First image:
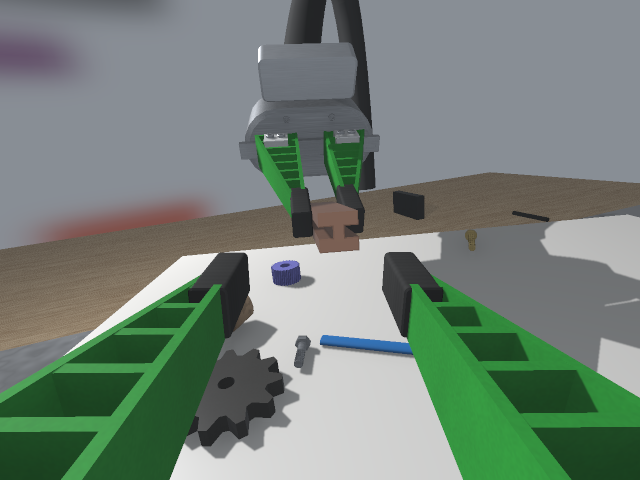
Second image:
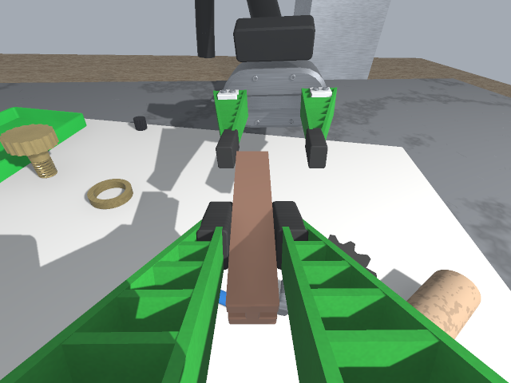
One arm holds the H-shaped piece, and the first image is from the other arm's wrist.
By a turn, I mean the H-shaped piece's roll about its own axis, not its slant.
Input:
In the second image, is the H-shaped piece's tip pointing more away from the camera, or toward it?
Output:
away
